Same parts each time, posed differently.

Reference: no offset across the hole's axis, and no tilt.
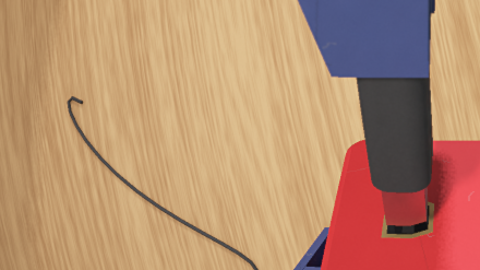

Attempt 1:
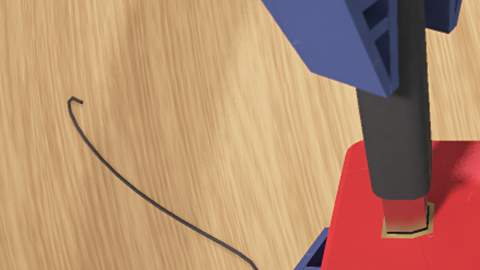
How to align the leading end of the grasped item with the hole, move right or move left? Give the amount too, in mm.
right, 0.1 mm

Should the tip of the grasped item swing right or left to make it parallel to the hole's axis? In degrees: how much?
0°

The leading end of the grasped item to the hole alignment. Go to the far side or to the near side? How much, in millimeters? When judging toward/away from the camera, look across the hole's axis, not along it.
near side, 0.1 mm
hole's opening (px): (408, 217)

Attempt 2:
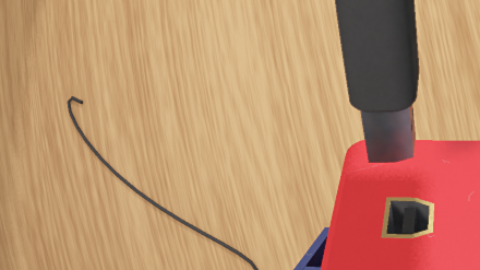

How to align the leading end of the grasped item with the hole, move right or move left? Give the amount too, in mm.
right, 1.4 mm

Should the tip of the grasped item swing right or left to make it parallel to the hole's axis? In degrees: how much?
left, 1°

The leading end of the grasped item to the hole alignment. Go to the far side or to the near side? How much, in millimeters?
far side, 0.8 mm
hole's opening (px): (408, 217)

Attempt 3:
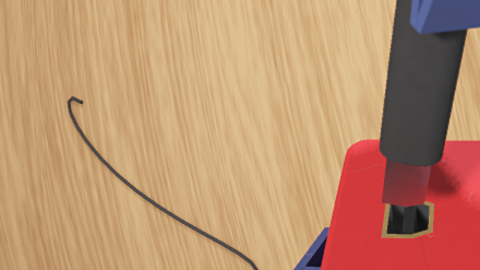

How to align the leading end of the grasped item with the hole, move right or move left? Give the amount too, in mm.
right, 0.3 mm

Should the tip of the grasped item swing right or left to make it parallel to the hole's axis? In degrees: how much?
right, 10°

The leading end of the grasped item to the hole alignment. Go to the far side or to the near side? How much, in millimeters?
far side, 1.9 mm
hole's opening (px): (408, 217)

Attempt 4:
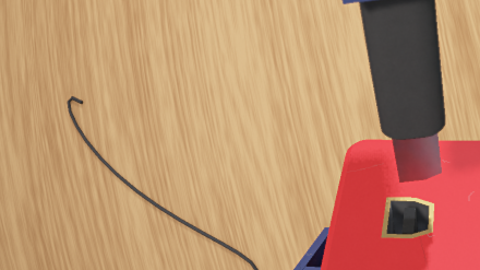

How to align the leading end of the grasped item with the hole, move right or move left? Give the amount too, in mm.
left, 2.9 mm

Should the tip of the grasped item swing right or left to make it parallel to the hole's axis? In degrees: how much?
left, 3°
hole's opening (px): (408, 217)
